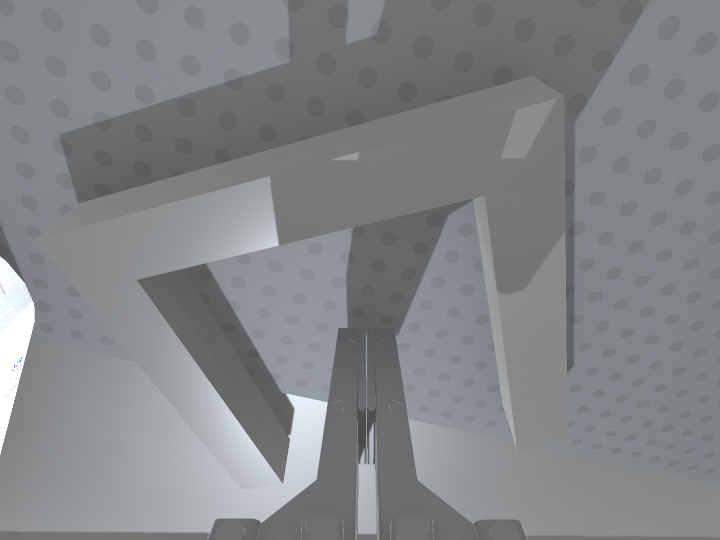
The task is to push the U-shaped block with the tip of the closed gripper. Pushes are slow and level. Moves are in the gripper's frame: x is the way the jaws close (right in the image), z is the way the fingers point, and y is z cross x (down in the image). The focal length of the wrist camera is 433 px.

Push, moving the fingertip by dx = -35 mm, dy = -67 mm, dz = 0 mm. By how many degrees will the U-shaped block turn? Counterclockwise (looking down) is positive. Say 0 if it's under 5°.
0
